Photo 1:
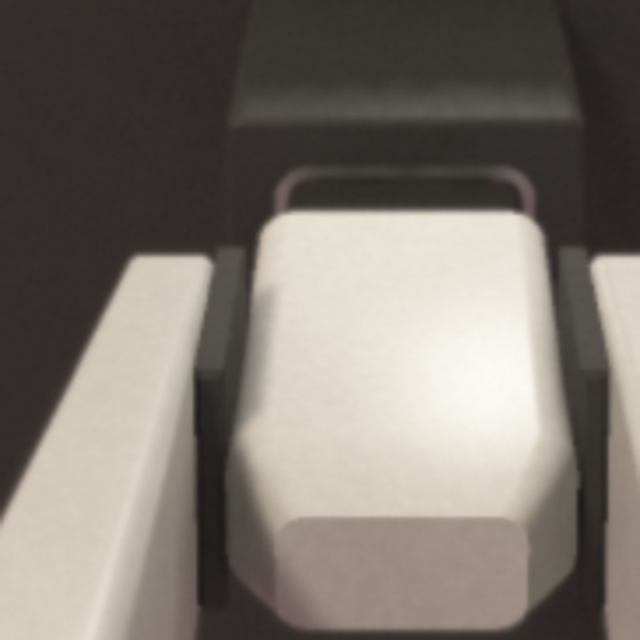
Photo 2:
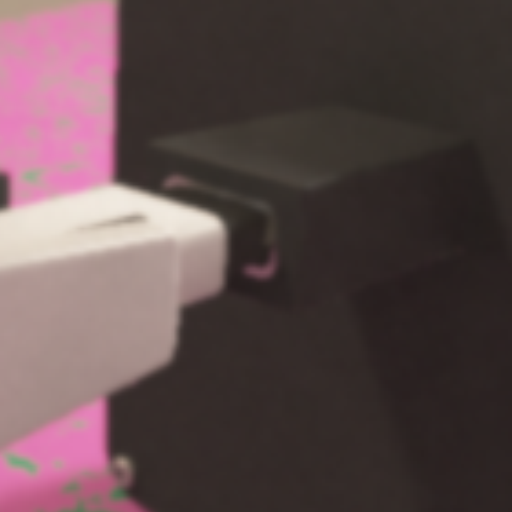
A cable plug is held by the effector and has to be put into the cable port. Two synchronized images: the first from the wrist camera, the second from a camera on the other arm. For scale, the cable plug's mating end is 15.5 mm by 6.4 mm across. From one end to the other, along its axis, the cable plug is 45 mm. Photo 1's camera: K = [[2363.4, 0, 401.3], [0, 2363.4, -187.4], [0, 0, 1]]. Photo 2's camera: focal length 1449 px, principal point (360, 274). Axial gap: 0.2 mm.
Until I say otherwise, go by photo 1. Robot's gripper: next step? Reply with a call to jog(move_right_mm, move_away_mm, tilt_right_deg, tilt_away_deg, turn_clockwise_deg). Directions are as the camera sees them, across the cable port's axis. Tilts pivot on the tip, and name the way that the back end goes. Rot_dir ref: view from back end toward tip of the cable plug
jog(0.2, 0.2, 0, 0, 0)

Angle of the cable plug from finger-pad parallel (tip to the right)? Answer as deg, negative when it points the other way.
0.0
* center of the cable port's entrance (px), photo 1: (405, 226)
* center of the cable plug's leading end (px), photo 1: (401, 225)
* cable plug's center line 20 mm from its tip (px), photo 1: (401, 352)
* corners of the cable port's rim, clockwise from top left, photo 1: (286, 177), (523, 177), (522, 275), (288, 275)
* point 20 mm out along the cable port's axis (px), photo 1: (405, 353)
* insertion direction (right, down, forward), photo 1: [0.00, -0.21, 0.98]
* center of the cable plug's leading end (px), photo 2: (216, 224)
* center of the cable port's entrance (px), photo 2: (218, 226)
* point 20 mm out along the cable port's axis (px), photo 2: (91, 261)
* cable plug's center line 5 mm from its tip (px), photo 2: (186, 232)
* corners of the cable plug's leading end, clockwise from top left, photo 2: (168, 183), (269, 213), (265, 267), (166, 234)
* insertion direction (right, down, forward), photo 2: [0.59, -0.21, 0.78]
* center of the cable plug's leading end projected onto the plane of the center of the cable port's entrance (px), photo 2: (216, 224)
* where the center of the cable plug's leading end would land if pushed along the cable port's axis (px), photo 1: (401, 224)
